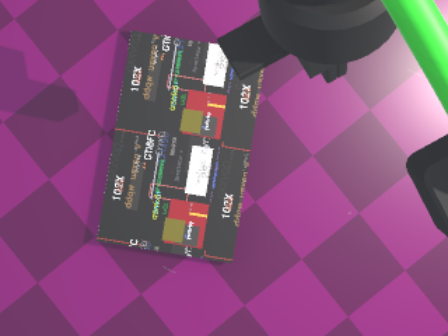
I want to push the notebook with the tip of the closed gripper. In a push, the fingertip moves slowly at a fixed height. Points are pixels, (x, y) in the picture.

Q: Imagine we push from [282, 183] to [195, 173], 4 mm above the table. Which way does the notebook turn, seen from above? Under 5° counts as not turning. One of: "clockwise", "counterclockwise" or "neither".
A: clockwise
